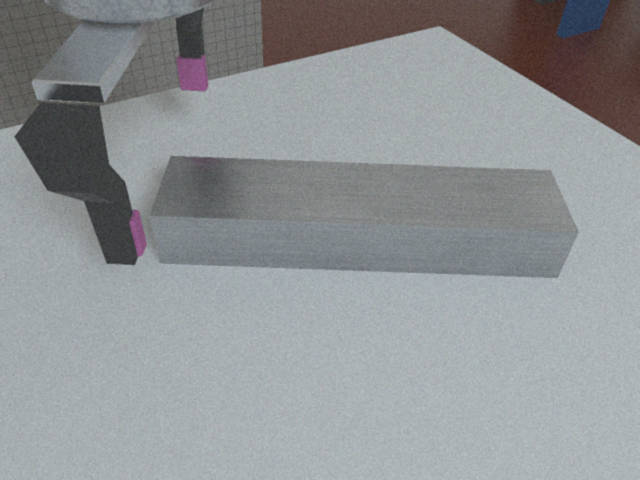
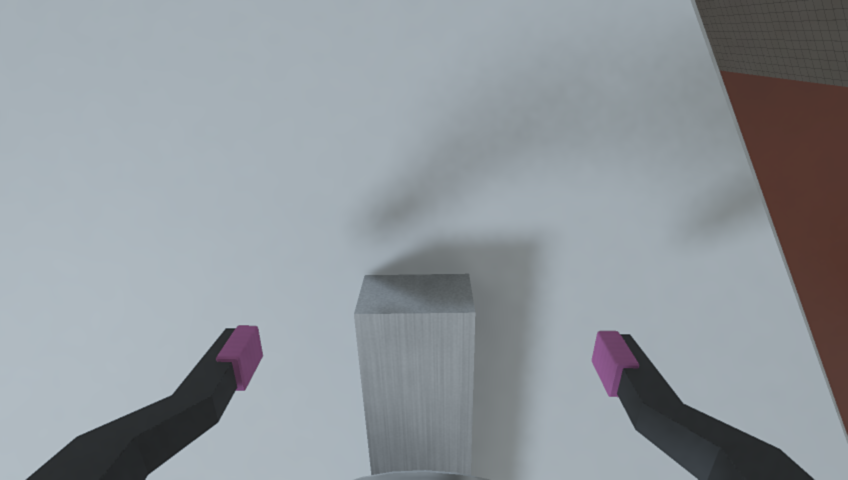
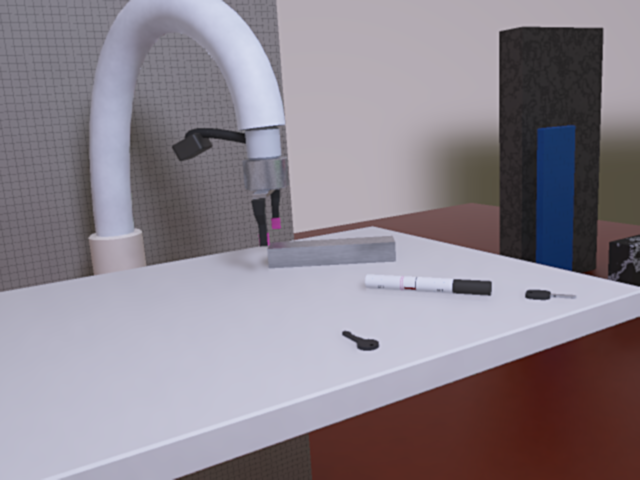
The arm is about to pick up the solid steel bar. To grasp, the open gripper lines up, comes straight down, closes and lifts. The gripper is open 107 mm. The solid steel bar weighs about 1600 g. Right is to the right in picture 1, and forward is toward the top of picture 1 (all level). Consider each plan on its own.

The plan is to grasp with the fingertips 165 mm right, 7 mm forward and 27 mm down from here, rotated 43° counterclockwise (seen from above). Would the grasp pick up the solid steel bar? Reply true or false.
false

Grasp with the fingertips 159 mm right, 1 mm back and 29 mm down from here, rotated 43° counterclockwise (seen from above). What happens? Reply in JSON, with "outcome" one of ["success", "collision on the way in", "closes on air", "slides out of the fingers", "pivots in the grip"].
{"outcome": "slides out of the fingers"}
